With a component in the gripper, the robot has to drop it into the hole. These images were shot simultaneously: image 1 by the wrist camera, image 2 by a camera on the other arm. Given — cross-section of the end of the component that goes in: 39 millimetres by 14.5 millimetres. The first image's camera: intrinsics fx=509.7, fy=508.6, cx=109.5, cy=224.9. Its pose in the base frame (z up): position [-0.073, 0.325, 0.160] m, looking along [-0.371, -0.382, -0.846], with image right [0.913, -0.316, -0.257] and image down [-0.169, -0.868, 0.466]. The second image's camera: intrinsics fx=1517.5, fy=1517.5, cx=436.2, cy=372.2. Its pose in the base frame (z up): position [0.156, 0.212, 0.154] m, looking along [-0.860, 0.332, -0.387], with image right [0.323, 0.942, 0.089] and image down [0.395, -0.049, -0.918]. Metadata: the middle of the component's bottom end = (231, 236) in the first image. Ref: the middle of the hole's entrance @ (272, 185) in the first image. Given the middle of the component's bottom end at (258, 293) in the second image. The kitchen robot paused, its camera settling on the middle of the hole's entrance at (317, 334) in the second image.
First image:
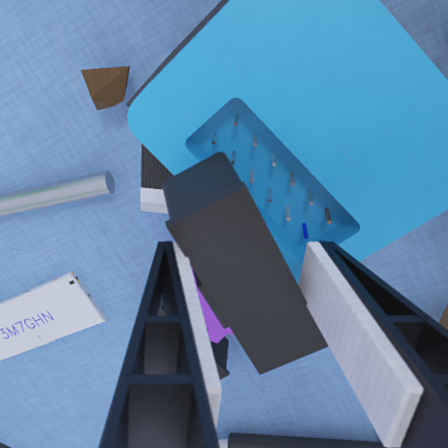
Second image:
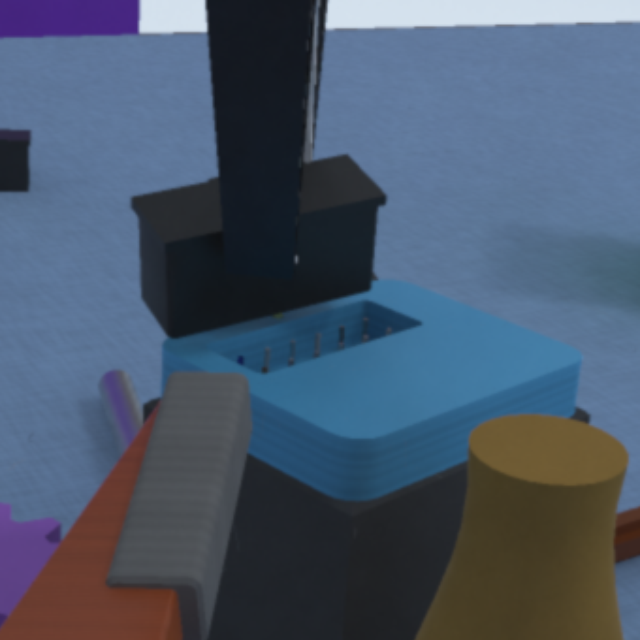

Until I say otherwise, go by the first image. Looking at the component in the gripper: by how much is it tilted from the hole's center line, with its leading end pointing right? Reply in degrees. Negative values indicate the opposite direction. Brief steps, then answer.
Leading end at (231, 236)
20 mm back along its center line: (253, 290)
If it were straight, that would be at (224, 288)
The difference has a component of 28.6 px right
At about 5.56 px/mm, that's 28.6 / 5.56 = 5.1 mm
Its rear end leans asin(5.1 / 20) = 15° that way, so its leading end points left
Answer: -15
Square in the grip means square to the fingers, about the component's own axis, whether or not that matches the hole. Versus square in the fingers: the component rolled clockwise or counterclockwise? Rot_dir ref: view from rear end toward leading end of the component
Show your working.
Across its leading end, its midline runs from (201, 251) to (261, 221)
Square in the fingers, that would run from (198, 236) to (264, 236)
So it's rolled about 31° counterclockwise
Answer: counterclockwise
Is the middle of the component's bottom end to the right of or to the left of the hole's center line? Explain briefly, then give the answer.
Leading end at (231, 236), hole at (272, 185)
Gap along the axis ≈ 4.0 mm
Pushed straight in, it lands at (232, 228)
Its miss has a component of 37.8 px left
Scale that way ≈ 4.73 px/mm
Offset = 37.8 / 4.73 = 8.0 mm
Answer: left
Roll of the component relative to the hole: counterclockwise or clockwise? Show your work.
Across its leading end, its midline runs from (201, 251) to (261, 221)
Matched to the hole, that would run from (206, 257) to (256, 215)
So it's rolled about 17° clockwise
Answer: clockwise
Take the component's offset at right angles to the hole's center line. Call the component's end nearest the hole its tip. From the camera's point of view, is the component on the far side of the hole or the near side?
The far side
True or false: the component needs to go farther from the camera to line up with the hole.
False
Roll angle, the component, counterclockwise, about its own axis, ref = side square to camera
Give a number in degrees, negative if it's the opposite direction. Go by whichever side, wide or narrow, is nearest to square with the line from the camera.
6
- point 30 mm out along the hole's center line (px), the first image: (274, 259)
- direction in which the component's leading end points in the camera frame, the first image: [0.00, -0.48, 0.88]
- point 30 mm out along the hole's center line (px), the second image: (328, 167)
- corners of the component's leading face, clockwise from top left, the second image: (138, 295), (338, 249), (374, 291), (170, 341)
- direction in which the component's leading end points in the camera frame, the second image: [-0.09, 0.79, 0.61]
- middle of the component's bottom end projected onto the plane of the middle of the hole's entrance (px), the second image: (257, 314)
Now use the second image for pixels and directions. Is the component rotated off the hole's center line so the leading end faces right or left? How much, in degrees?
right, 1 degree
